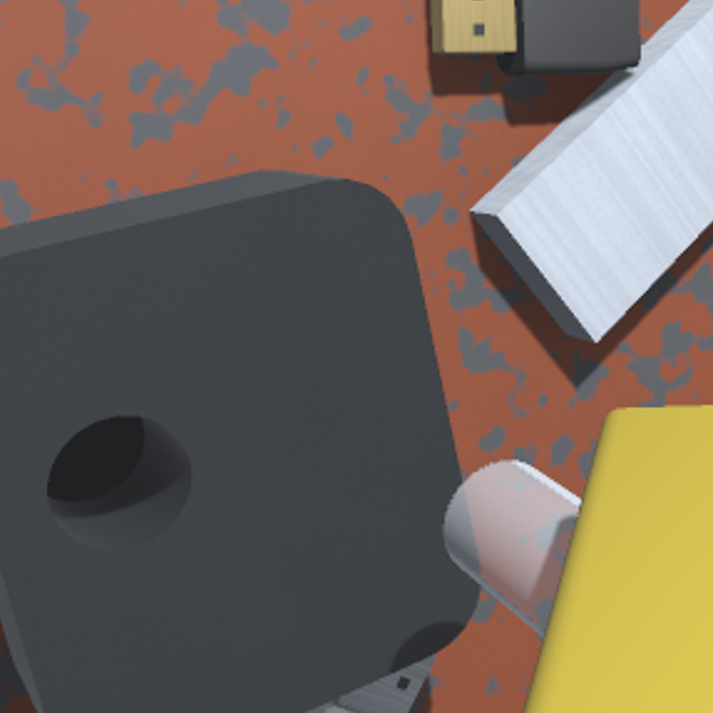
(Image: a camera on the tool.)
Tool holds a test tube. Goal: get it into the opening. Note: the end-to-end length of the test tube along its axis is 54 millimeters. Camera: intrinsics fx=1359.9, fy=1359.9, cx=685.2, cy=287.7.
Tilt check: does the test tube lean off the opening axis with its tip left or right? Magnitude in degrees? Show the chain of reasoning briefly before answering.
Tip at [494, 515]
10 mm back along its center line: [537, 546]
If it were straight, that would be at [534, 537]
The difference has a component of 2.3 px right
At about 8.01 px/mm, that's 2.3 / 8.01 = 0.3 mm
Its rear end leans asin(0.3 / 10) = 2° that way, so its tip points left
=> Left, 2 degrees
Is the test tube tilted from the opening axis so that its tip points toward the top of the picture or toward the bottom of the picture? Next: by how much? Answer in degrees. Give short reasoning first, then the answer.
Tip at [494, 515]
10 mm back along its center line: [537, 546]
If it were straight, that would be at [534, 537]
The difference has a component of 10.1 px toward the bottom of the picture
At about 8.55 px/mm, that's 10.1 / 8.55 = 1.2 mm
Its rear end leans asin(1.2 / 10) = 7° that way, so its tip points toward the top of the picture
=> Up, 7 degrees
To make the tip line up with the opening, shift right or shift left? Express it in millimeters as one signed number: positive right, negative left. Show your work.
Tip at [494, 515], opening at [121, 483]
Gap along the axis ≈ 26.3 mm
Pushed straight in, it lands at [405, 465]
Its miss has a component of 284.7 px right
Scale that way ≈ 7.93 px/mm
Offset = 284.7 / 7.93 = 35.9 mm
=> -35.9
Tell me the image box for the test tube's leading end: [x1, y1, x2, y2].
[445, 463, 541, 566]
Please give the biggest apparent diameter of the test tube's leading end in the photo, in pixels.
111 px
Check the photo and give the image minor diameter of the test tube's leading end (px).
86 px
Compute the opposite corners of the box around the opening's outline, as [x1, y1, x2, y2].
[47, 415, 191, 550]
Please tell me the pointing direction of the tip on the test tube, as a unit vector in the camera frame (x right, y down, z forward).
[-0.59, -0.23, 0.77]
